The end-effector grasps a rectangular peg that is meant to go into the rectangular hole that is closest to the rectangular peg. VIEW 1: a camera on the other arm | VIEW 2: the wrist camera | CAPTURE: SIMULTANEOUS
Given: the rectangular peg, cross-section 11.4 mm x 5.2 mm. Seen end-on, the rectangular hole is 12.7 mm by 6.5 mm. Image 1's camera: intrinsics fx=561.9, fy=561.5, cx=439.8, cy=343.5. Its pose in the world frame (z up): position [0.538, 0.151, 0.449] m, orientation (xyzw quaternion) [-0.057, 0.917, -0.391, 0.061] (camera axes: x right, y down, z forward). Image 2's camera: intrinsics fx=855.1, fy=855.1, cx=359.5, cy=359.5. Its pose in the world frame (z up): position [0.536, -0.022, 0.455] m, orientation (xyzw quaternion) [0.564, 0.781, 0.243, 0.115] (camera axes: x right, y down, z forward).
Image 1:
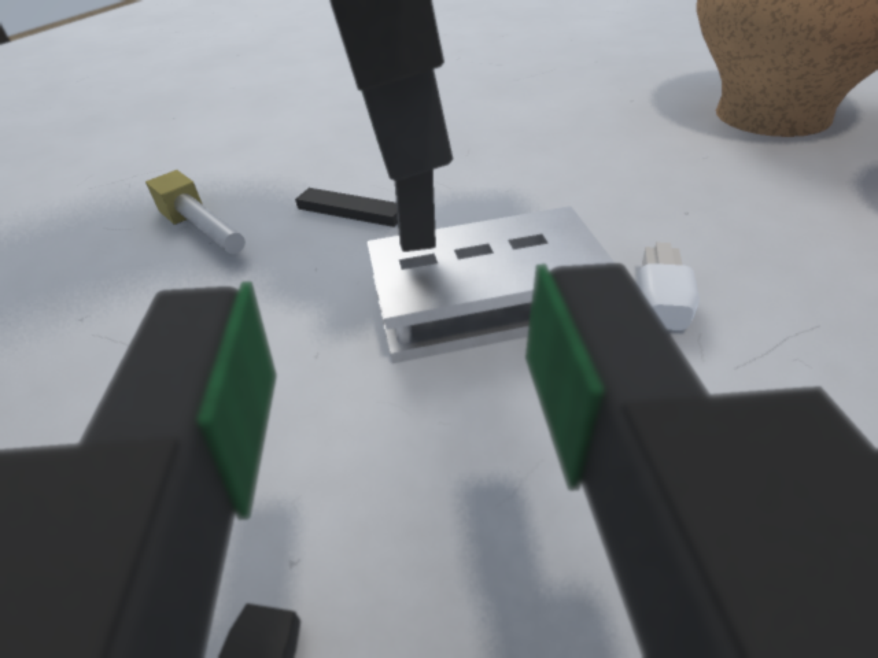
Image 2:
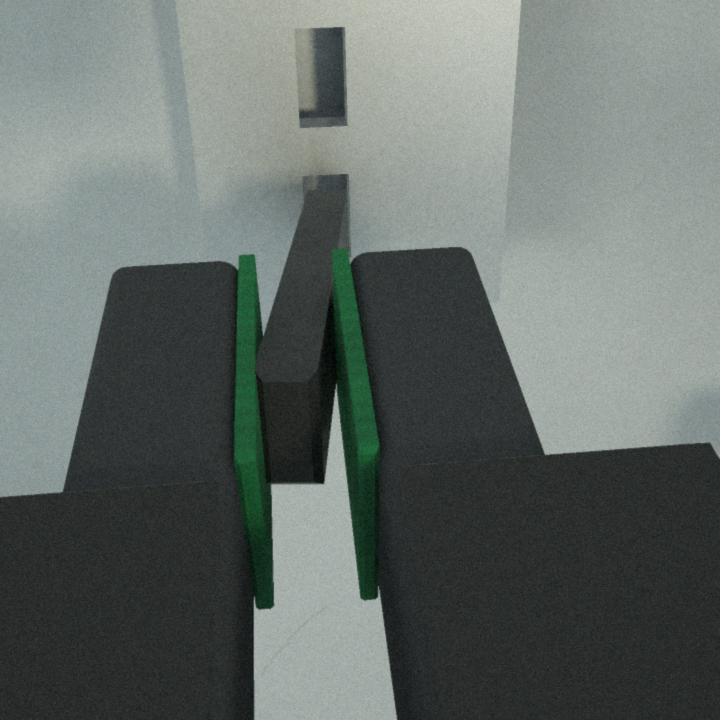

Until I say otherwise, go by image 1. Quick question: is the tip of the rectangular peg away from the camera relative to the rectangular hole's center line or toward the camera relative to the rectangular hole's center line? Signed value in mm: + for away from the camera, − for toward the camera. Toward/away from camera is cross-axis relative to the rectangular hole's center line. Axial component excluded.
+0.1
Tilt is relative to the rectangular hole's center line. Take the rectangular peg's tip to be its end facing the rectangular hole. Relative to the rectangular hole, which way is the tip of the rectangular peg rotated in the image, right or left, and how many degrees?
Left, 3 degrees
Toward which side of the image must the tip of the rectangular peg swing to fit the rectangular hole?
Right
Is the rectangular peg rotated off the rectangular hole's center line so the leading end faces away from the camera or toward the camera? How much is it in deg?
toward, 8°
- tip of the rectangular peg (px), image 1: (417, 248)
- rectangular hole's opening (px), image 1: (418, 261)
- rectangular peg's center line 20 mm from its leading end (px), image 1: (414, 189)
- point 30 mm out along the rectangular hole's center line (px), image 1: (408, 179)
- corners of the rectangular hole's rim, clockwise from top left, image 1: (398, 259), (434, 252), (438, 263), (401, 270)
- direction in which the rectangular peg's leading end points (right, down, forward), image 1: [0.03, 0.81, 0.58]
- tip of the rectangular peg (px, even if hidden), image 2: (329, 228)
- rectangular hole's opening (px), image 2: (327, 217)
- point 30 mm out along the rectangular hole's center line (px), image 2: (344, 315)
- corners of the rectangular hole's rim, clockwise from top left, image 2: (302, 176), (349, 173), (351, 257), (307, 260)
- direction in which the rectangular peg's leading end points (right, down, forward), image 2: [0.03, -0.46, 0.89]
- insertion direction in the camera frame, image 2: [-0.09, -0.51, 0.86]
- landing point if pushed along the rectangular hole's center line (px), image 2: (327, 215)
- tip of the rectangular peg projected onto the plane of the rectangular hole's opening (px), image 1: (419, 261)
